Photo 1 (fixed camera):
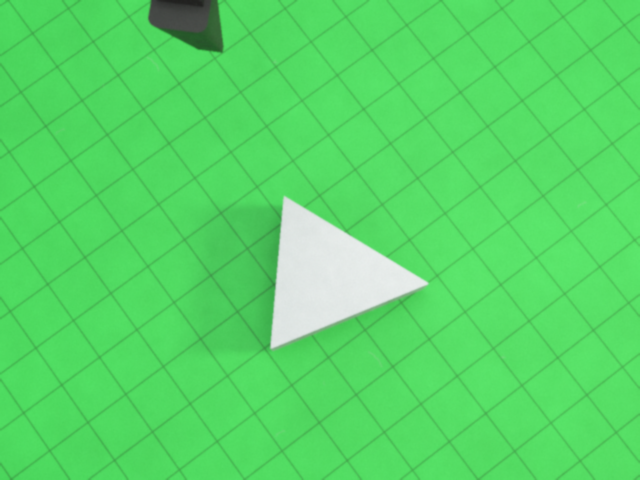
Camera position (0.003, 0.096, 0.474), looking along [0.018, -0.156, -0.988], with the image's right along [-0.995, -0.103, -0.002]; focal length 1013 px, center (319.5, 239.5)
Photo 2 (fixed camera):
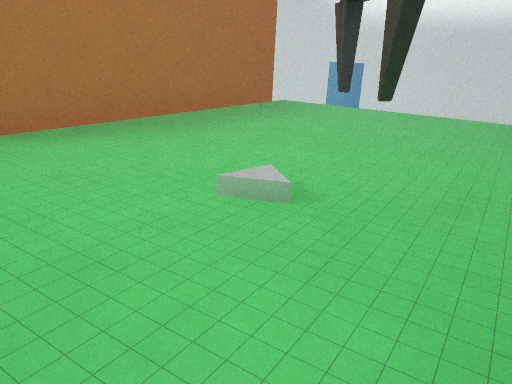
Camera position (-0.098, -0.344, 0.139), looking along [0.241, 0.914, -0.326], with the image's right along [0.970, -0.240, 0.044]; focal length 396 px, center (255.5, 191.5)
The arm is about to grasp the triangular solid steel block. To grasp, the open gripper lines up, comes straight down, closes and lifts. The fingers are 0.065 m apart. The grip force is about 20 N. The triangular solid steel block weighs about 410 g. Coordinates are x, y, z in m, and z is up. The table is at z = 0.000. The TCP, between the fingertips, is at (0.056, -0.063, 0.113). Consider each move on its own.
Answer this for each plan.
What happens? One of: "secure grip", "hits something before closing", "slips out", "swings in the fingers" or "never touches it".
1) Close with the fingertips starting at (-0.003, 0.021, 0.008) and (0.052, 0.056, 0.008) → hits something before closing
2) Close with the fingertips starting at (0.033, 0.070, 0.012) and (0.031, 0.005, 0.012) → hits something before closing
